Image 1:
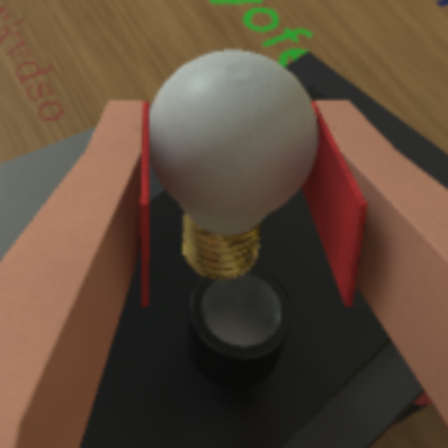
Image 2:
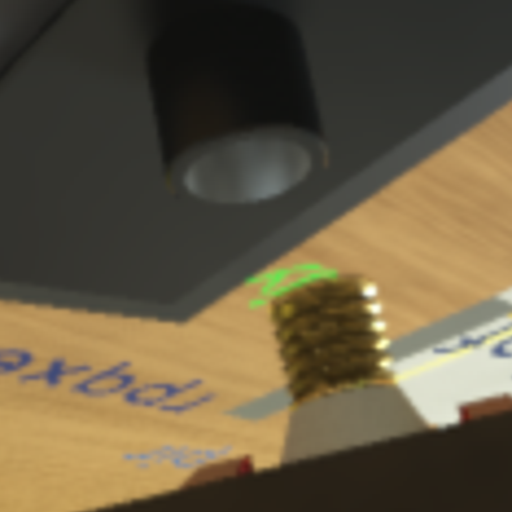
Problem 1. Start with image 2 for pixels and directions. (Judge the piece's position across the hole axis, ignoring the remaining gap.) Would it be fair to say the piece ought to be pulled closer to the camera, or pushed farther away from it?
pulled

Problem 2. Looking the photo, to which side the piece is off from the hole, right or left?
Right

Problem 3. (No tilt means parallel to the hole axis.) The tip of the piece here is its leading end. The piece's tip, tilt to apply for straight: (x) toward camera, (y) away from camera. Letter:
y

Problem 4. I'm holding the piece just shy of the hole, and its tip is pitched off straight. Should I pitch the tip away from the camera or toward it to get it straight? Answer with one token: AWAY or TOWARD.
AWAY
